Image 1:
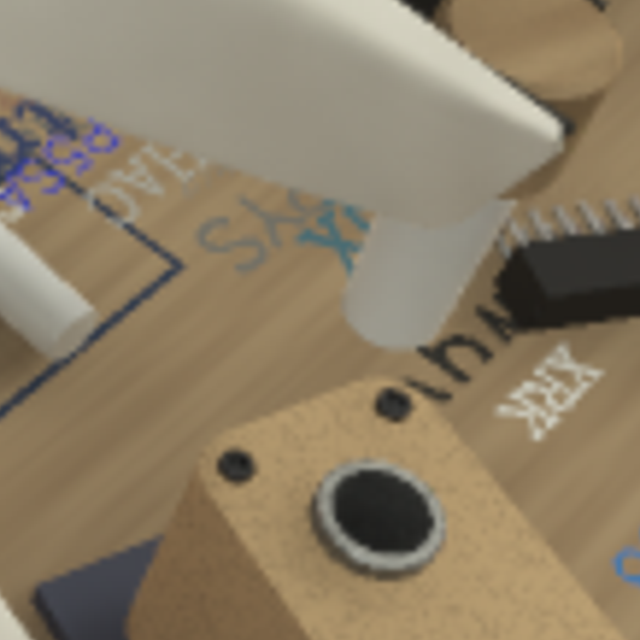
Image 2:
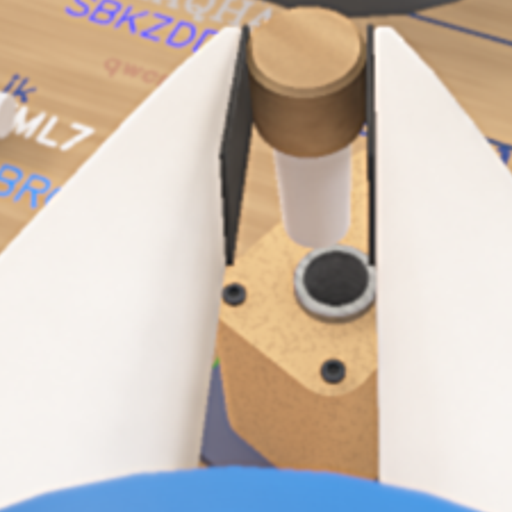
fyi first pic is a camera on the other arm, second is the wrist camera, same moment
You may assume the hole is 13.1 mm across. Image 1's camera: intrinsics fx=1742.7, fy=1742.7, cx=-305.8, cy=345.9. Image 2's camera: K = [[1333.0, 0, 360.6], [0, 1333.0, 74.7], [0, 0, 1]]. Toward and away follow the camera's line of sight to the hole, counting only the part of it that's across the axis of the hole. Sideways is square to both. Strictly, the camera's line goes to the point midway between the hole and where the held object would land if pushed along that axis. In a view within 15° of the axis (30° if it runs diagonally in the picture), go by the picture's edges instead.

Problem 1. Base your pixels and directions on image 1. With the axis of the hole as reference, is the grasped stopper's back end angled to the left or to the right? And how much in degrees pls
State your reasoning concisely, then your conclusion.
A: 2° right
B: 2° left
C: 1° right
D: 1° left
Tip at [390, 311]
30 mm back along its center line: [480, 132]
If it were straight, that would be at [487, 136]
The difference has a component of 8.9 px to the left
At about 10.15 px/mm, that's 8.9 / 10.15 = 0.9 mm
Its back end leans asin(0.9 / 30) = 2° that way, so its tip points to the right
=> B
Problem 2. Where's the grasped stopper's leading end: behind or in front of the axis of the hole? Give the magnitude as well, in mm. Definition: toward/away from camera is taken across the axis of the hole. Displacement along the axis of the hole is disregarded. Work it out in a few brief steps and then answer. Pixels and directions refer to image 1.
Image 1: tip at [390, 311], hole at [382, 511]
Image 2: tip at [316, 220], hole at [336, 278]
Let g be the gap along the axis, d the offset away from image 1's camera, and s the offset to the right in image 1
s ≈ -11.2 mm
In image 1 it looks 20.8 mm out along the axis: 0.61 g + 0.8 d + 0.03 s = 20.8
In image 2 it looks -3.0 mm across the axis (right is positive): -0.98 d + 0.21 s = -3.0
Solving: g = 33.8 mm, d = 0.7 mm
=> 0.7 mm behind
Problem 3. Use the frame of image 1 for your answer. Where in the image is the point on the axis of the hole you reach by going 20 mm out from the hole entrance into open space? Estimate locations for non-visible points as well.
[436, 427]
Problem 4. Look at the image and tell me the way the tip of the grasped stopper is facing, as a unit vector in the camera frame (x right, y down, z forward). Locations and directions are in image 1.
[0.01, 0.61, 0.80]
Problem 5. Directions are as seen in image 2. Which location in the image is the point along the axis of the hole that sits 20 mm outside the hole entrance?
[334, 217]
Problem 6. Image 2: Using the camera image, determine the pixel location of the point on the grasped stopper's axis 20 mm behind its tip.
[312, 149]
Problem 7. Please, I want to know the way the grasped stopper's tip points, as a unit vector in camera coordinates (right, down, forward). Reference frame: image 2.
[0.01, 0.65, 0.76]
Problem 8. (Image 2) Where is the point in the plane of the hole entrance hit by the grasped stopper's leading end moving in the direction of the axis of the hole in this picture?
[321, 326]
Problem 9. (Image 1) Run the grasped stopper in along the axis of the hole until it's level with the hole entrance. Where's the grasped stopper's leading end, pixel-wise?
[305, 465]
